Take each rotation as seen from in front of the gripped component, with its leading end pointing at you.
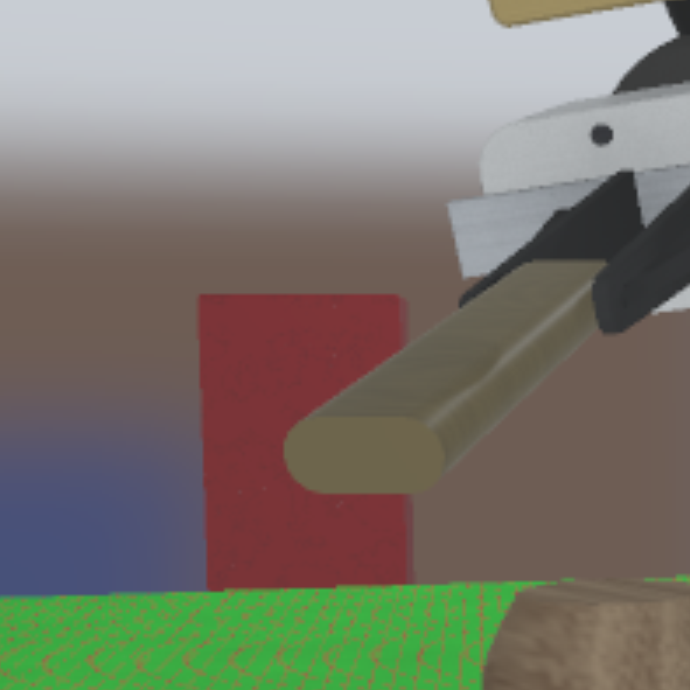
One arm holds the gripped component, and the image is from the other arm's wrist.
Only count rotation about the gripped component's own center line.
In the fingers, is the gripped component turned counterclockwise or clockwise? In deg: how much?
7° clockwise

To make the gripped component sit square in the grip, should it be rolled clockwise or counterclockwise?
counterclockwise
